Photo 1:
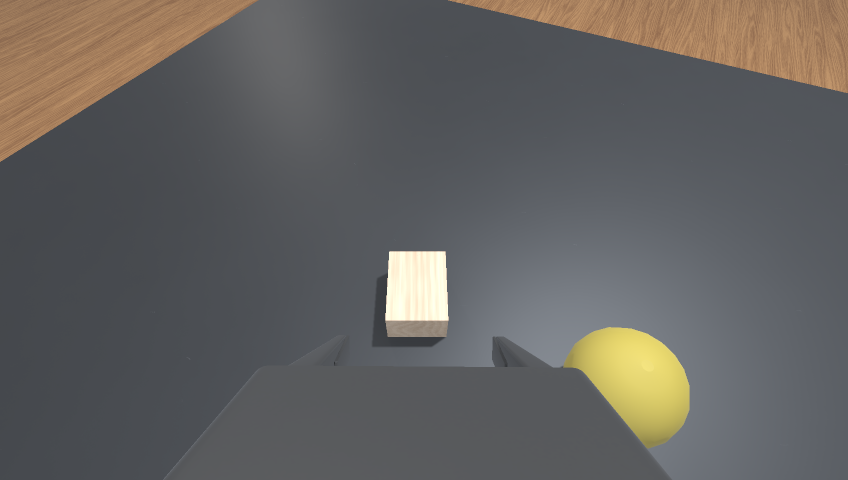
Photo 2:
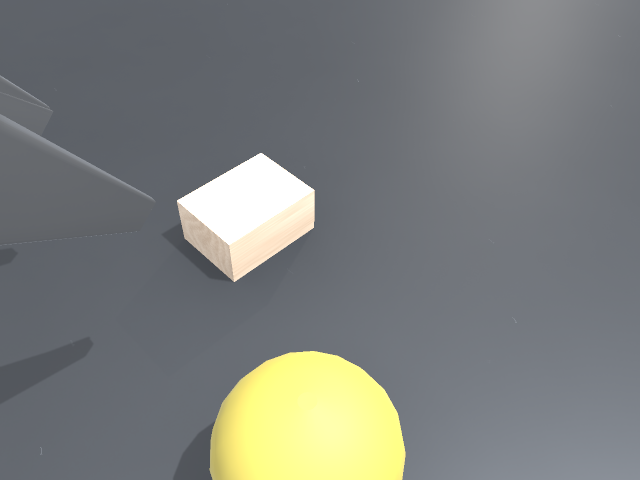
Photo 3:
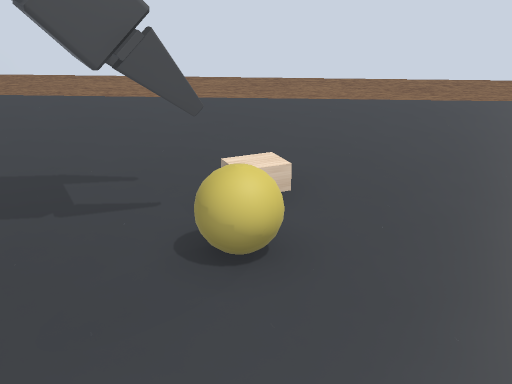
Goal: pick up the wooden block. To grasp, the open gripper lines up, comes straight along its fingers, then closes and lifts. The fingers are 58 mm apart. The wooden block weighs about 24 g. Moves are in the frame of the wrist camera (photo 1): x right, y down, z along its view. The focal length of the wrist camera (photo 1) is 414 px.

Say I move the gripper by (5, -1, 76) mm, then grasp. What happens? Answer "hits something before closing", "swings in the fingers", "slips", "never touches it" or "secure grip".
secure grip
